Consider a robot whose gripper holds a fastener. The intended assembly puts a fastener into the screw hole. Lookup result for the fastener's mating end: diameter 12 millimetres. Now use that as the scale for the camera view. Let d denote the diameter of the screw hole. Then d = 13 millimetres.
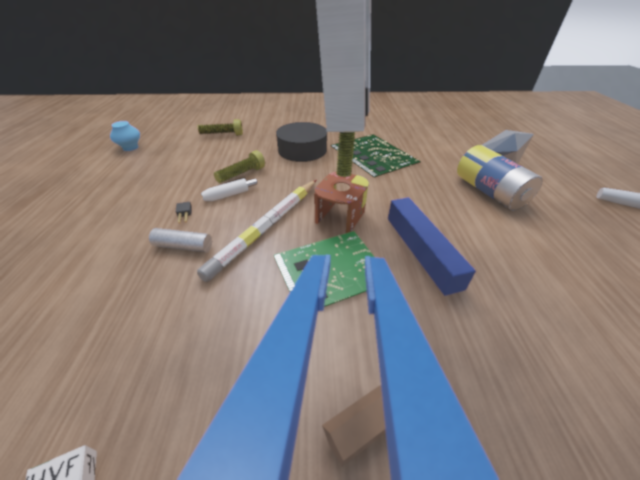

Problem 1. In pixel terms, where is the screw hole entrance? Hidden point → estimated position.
(341, 185)
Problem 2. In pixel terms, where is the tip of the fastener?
(343, 174)
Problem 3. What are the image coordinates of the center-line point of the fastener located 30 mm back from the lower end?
(347, 133)
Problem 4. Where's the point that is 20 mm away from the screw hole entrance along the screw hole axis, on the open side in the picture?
(343, 161)
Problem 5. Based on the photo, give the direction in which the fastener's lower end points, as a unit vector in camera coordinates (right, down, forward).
[-0.03, 0.84, 0.54]
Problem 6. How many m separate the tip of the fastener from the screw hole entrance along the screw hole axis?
0.009 m
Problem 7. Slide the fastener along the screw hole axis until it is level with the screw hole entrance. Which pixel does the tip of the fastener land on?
(343, 185)
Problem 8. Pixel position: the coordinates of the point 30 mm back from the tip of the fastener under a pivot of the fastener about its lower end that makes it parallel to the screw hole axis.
(346, 135)
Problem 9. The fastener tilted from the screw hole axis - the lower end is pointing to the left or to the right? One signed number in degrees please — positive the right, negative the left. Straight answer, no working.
-1.1
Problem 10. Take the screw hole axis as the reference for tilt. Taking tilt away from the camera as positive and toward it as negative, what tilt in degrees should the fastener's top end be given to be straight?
-9.7°
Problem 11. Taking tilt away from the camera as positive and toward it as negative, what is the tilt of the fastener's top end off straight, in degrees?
+9.7°
